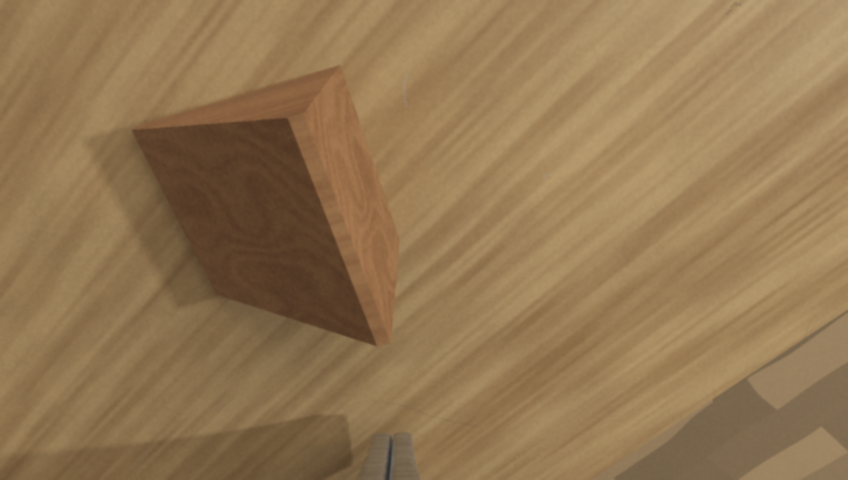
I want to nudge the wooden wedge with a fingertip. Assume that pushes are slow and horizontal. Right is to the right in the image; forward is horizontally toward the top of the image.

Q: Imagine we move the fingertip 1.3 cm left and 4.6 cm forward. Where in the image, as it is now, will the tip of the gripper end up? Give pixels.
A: (313, 264)

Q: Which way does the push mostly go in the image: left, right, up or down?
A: up

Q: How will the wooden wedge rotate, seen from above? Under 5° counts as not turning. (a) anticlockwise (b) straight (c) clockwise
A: b
